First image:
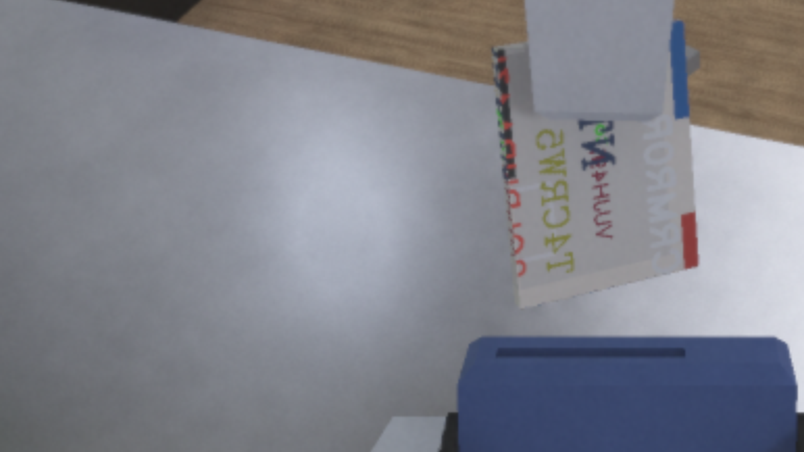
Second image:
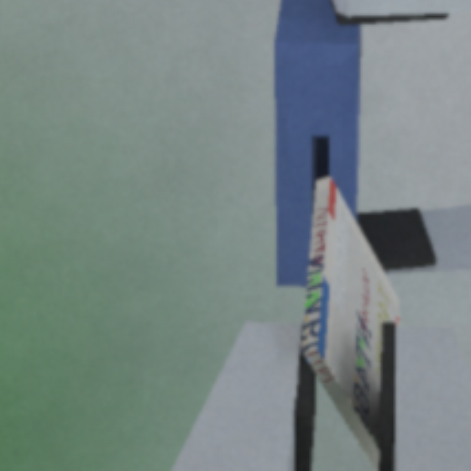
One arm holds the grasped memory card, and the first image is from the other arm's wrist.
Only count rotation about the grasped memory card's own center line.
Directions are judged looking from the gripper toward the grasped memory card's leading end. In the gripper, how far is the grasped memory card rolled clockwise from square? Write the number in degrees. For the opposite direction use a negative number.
-24.7
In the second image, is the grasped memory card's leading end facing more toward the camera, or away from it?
away
